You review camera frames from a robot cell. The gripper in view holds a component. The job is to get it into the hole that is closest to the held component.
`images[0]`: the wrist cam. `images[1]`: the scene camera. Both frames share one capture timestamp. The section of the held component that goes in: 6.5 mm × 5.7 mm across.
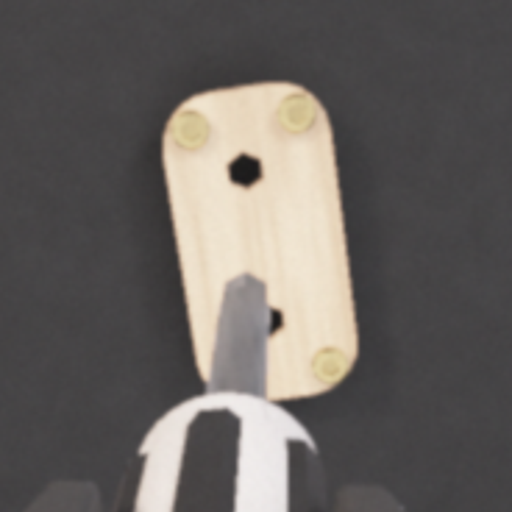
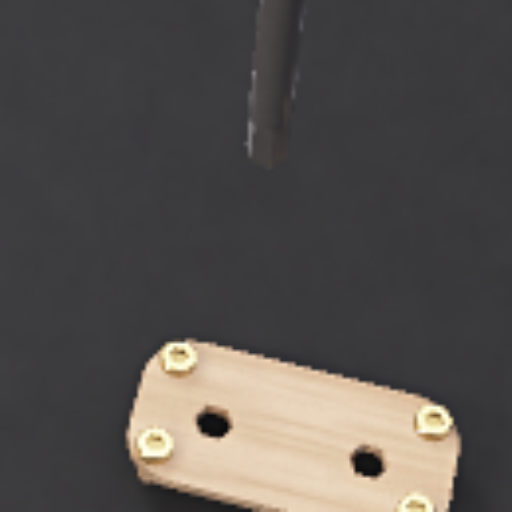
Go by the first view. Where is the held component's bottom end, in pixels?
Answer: [245, 293]
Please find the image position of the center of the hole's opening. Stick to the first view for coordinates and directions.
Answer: [245, 171]
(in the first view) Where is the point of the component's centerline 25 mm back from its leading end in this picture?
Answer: [241, 340]
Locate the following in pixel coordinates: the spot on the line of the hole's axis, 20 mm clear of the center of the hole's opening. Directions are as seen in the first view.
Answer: [246, 195]
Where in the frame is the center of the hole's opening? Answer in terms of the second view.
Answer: [213, 421]
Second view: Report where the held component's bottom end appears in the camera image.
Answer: [266, 153]
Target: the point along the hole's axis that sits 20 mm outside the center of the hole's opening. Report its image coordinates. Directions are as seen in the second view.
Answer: [225, 362]
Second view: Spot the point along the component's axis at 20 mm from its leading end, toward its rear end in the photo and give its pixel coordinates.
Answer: [275, 72]
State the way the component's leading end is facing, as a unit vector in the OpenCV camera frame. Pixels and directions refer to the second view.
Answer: [0.00, 0.64, 0.77]
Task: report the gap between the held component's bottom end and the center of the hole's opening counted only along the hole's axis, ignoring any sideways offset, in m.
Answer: 0.0810
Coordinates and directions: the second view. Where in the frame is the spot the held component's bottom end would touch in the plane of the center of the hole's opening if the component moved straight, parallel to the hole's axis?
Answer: [213, 424]
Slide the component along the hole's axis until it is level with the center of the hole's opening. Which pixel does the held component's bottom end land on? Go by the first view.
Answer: [241, 172]
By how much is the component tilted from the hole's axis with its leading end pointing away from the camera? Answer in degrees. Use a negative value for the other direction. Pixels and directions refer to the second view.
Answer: +1
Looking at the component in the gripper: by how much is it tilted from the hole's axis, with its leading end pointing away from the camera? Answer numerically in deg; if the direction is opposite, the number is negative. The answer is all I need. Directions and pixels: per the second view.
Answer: +1
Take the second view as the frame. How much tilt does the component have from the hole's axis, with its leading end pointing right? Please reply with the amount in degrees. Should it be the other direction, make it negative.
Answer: +3
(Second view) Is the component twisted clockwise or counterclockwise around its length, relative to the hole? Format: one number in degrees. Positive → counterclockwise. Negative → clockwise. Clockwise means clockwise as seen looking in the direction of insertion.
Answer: -9
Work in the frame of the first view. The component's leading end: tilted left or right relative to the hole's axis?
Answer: right
